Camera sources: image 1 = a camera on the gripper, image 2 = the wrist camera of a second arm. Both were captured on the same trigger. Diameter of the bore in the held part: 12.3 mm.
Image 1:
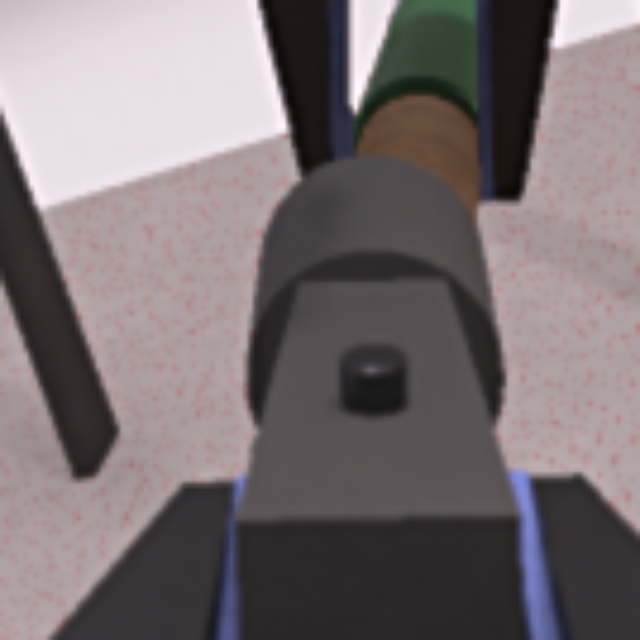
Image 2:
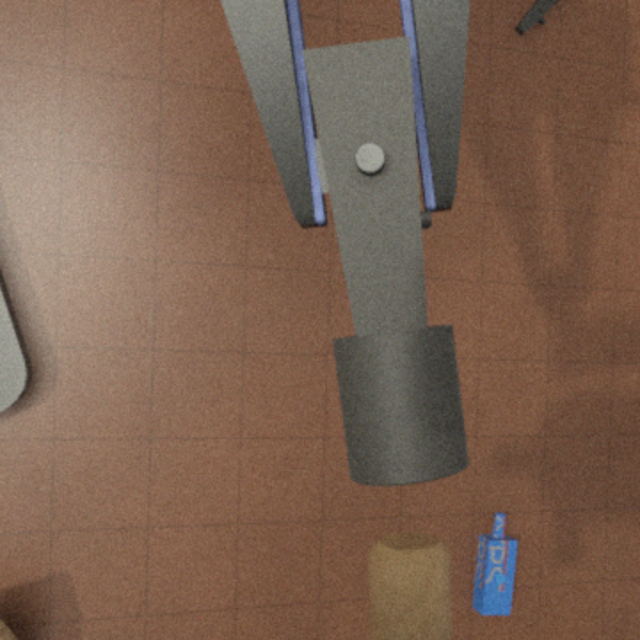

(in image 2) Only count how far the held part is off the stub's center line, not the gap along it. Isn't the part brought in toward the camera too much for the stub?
Yes
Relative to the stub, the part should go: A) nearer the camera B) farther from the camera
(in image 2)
B
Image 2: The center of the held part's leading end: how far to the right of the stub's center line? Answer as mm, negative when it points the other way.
+0.2
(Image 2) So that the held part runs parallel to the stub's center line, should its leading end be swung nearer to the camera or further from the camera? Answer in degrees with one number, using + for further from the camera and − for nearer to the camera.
+0.2
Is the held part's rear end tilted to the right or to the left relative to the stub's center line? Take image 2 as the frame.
Left
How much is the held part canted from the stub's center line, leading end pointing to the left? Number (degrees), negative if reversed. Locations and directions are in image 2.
-6.2
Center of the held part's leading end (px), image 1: (372, 265)
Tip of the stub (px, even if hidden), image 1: (390, 286)
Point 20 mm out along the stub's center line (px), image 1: (363, 399)
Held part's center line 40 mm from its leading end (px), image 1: (379, 557)
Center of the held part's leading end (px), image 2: (409, 471)
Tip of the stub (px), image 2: (409, 540)
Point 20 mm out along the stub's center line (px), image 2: (407, 399)
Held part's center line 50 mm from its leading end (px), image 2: (362, 91)
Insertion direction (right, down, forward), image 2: [0.02, 1.00, 0.06]
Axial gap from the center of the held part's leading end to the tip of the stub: 11.1 mm
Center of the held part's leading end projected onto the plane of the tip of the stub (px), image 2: (411, 553)
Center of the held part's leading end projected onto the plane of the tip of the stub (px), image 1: (386, 212)
